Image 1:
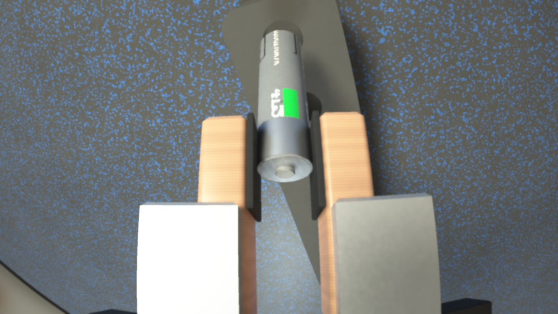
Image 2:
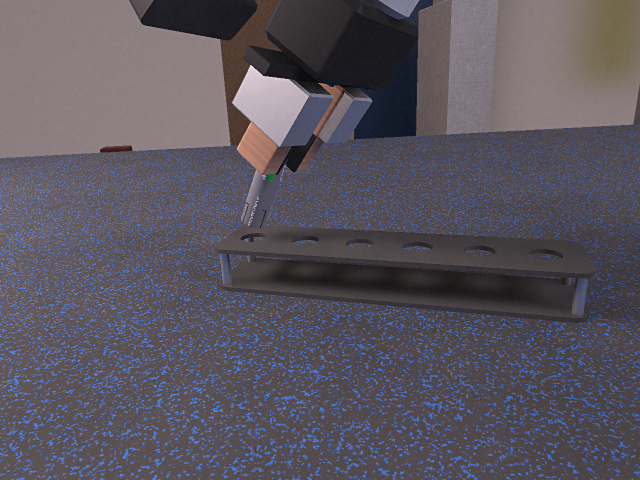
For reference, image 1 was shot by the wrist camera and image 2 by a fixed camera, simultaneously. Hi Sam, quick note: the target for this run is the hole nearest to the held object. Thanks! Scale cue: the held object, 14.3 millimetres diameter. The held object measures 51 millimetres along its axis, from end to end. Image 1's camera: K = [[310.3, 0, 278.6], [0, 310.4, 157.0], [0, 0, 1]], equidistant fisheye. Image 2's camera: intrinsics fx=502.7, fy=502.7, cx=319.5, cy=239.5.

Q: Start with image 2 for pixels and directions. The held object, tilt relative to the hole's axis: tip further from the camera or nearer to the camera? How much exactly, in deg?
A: 10° further
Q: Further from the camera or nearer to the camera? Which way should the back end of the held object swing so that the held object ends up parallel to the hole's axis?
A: further
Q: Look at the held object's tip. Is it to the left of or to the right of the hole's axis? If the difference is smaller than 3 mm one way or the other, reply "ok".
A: ok
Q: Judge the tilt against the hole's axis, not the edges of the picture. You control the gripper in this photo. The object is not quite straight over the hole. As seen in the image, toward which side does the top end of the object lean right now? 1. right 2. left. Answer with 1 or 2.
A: 1
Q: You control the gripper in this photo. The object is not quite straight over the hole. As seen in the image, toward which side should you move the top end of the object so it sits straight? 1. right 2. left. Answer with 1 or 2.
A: 2
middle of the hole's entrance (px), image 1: x=282, y=39
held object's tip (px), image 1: x=280, y=45
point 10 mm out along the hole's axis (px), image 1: x=280, y=46
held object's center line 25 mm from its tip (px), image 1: x=282, y=96
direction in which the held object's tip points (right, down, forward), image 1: [-0.02, -0.85, 0.53]
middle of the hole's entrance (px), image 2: x=254, y=237
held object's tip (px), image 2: x=252, y=222
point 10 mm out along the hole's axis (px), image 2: x=252, y=220
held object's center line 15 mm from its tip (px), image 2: x=260, y=198
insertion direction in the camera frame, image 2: [0.04, 0.94, 0.33]
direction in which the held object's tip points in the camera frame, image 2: [-0.34, 0.85, 0.41]
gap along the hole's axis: 9.1 mm
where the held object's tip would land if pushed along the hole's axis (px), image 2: x=254, y=237
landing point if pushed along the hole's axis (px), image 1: x=282, y=39
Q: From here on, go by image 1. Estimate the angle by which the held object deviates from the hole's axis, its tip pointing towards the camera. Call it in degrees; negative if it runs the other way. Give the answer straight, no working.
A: +19
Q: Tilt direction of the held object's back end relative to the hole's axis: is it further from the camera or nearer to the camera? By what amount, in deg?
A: 19° further
